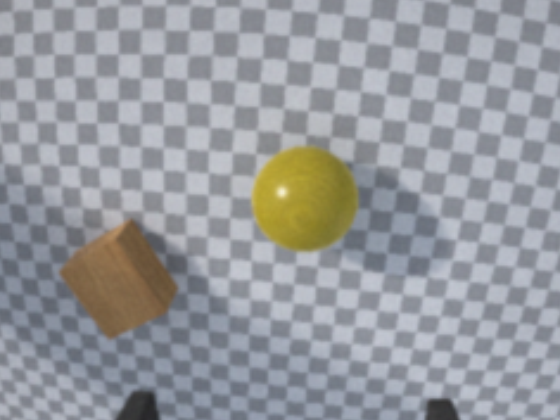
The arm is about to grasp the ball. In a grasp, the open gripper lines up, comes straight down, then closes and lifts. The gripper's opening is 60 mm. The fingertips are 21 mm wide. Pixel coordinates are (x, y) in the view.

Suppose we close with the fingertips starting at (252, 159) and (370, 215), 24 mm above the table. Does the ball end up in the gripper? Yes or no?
Yes
